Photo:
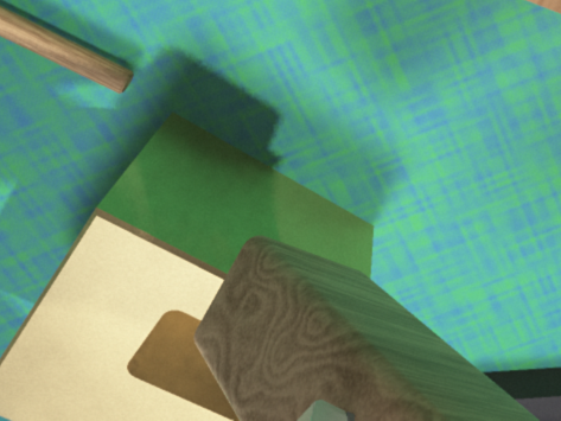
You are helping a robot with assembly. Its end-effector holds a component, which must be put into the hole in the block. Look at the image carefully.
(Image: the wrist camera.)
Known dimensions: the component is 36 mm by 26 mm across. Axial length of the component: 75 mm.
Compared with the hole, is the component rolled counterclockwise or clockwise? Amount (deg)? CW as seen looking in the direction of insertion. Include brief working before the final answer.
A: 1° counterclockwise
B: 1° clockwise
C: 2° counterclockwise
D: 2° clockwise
Across its tip, its midline runs from (259, 353) to (310, 257)
Matched to the hole, that would run from (260, 353) to (309, 256)
So it's rolled about 2° clockwise
Final answer: D

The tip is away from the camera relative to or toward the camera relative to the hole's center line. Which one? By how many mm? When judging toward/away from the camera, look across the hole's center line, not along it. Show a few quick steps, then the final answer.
Tip at (285, 304), hole at (207, 367)
Gap along the axis ≈ 16.8 mm
Pushed straight in, it lands at (296, 257)
Its miss has a component of 126.9 px toward the camera
Scale that way ≈ 3.01 px/mm
Offset = 126.9 / 3.01 = 42.2 mm
Final answer: Toward, 42.2 mm

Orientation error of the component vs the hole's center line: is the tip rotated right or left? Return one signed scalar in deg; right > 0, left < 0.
-29

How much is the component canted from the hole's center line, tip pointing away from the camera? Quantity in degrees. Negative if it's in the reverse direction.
+20

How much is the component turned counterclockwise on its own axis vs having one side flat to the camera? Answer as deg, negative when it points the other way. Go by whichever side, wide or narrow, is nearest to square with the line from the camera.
+24
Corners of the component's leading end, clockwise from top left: (250, 235), (362, 276), (316, 366), (193, 338)
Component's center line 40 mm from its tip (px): (375, 406)
